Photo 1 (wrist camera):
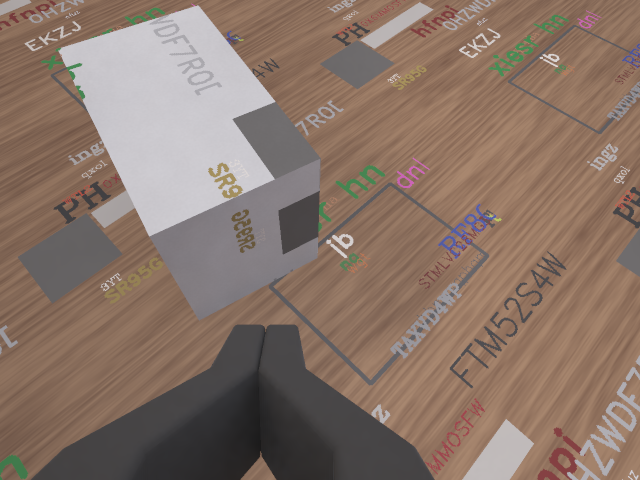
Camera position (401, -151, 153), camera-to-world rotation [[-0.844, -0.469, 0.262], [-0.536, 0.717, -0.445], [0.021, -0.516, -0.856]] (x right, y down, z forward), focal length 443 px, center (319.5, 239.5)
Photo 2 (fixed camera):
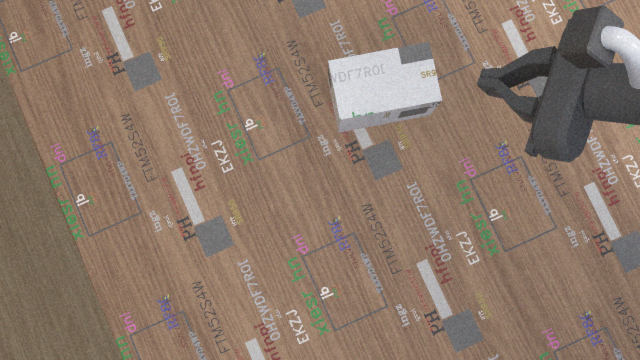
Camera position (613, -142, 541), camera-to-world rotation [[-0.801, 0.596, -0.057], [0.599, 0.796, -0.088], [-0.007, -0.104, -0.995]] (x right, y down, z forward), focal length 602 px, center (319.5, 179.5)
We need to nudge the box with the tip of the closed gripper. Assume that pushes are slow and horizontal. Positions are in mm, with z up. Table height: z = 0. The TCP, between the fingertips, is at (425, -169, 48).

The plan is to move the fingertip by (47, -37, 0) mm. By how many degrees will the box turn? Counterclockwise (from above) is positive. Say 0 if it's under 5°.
0

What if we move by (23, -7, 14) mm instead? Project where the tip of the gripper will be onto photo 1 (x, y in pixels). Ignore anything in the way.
(196, 272)

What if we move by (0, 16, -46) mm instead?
(247, 452)
